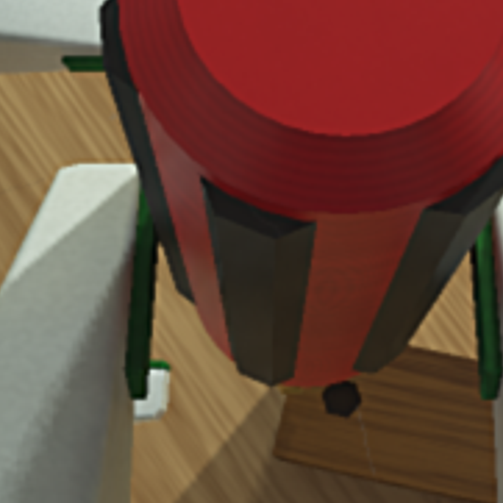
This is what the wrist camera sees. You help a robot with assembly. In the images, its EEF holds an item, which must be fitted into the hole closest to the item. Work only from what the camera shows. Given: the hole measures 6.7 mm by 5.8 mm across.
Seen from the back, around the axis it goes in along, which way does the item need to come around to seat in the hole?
Clockwise

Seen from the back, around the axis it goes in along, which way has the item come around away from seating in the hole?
Counterclockwise

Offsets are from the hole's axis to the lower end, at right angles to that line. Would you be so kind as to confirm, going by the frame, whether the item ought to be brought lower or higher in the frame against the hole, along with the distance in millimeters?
Lower, 2.6 mm

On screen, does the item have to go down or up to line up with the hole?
Down

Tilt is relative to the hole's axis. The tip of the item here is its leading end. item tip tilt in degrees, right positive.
-3

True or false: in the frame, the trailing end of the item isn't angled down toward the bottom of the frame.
True

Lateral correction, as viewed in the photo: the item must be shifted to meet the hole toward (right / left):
Right
